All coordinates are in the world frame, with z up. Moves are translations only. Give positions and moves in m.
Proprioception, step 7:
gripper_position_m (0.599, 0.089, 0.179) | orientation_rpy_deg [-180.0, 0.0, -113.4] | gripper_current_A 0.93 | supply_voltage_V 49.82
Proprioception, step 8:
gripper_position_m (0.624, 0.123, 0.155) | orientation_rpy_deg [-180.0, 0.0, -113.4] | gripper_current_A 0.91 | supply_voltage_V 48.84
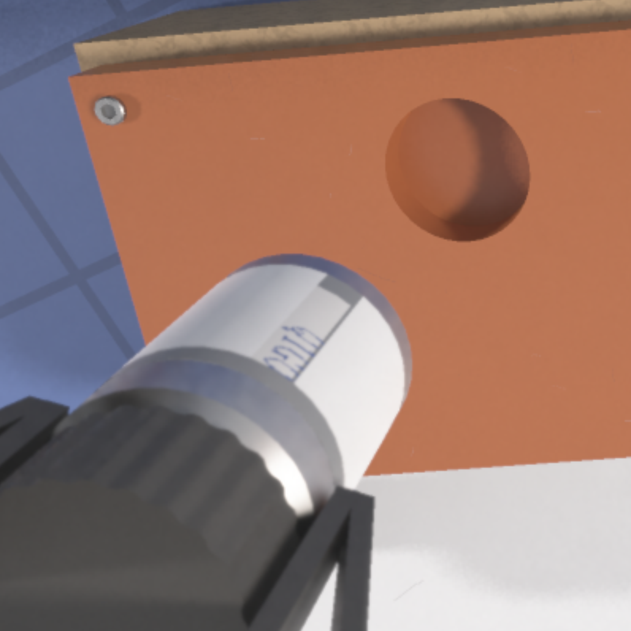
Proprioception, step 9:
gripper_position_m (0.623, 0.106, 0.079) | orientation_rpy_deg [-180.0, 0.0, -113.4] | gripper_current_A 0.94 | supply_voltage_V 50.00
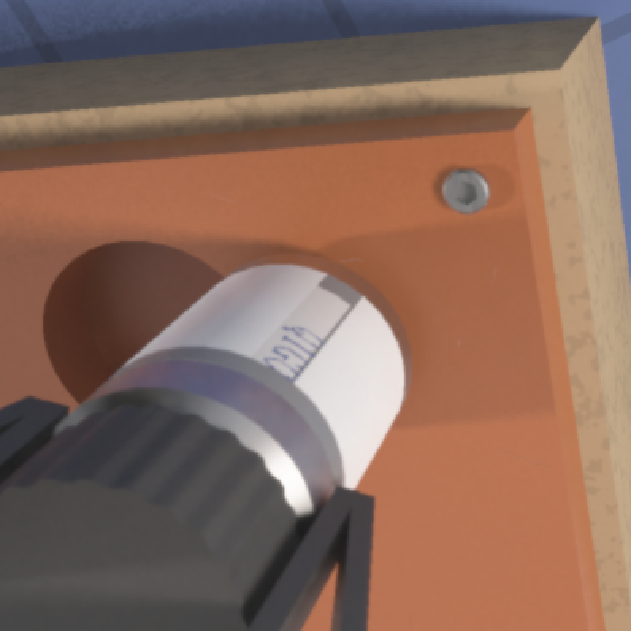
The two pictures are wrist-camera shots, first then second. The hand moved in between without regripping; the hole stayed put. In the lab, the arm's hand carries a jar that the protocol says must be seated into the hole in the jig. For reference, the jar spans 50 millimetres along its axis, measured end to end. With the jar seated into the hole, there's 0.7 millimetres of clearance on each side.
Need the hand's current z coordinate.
0.079 m

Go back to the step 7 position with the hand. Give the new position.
(0.599, 0.089, 0.179)
